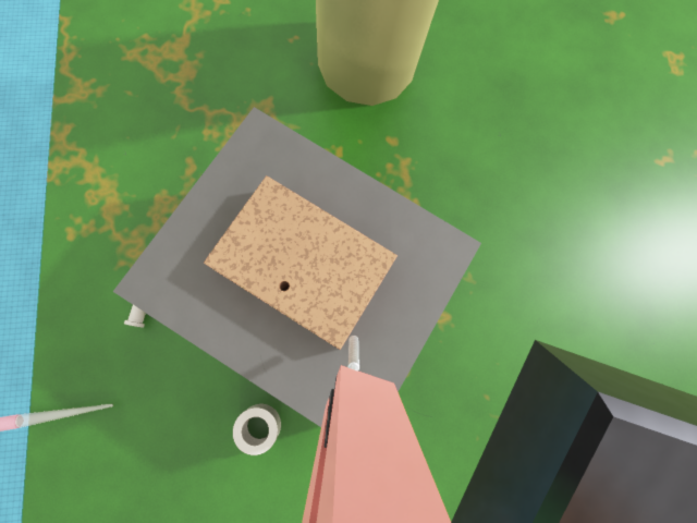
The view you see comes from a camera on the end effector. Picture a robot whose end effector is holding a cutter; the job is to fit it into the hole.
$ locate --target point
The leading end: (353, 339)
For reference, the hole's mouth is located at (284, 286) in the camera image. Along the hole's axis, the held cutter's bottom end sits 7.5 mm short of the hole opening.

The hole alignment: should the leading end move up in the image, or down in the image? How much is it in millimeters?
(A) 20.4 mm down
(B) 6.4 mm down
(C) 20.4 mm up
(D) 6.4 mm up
C
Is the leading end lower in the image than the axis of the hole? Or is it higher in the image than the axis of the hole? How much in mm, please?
20.4 mm lower
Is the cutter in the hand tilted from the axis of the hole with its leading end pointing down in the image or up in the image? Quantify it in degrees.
22° up
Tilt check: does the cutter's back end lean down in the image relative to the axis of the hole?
Yes
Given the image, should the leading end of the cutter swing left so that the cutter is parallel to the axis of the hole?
Yes
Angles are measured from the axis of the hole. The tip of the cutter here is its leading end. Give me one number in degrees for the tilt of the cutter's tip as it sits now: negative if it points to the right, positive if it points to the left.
-4°
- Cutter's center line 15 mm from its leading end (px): (353, 356)
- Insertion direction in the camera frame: [-0.05, 0.21, 0.98]
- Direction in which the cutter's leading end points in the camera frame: [0.01, -0.17, 0.98]
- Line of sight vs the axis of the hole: 10°
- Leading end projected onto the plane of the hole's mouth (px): (352, 340)
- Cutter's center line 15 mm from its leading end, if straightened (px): (356, 338)
